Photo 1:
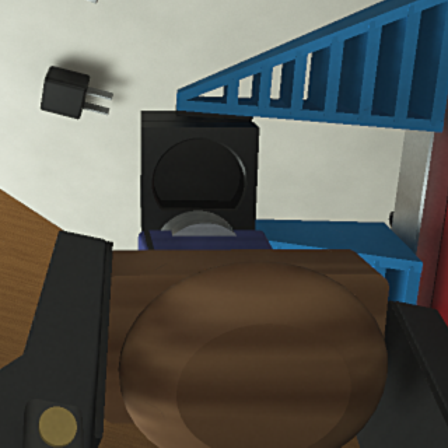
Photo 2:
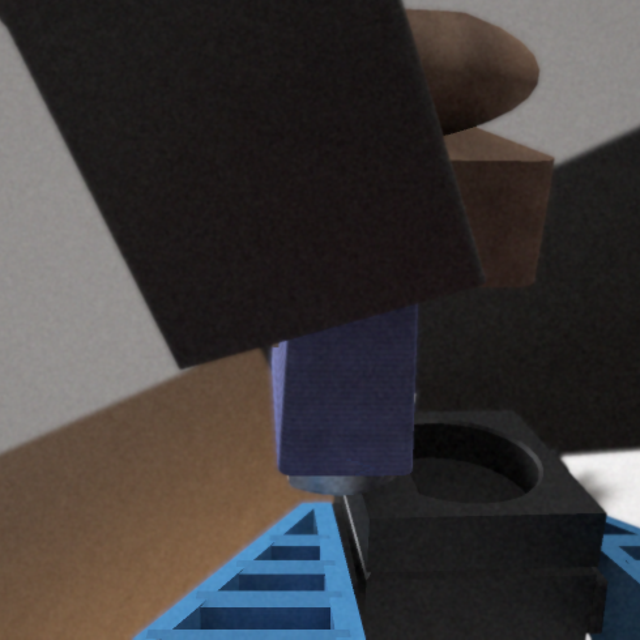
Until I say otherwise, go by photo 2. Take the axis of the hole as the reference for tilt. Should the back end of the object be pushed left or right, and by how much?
Left, 2°

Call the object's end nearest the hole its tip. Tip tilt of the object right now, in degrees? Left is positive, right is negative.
+2°

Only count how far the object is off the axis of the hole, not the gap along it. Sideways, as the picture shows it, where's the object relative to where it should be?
Too far left

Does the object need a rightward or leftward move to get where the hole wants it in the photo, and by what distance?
Rightward, 16.1 mm

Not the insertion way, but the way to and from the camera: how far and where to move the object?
3.3 mm farther from the camera

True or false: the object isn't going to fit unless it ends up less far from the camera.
False

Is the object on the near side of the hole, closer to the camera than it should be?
Yes

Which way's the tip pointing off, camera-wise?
Away from the camera.
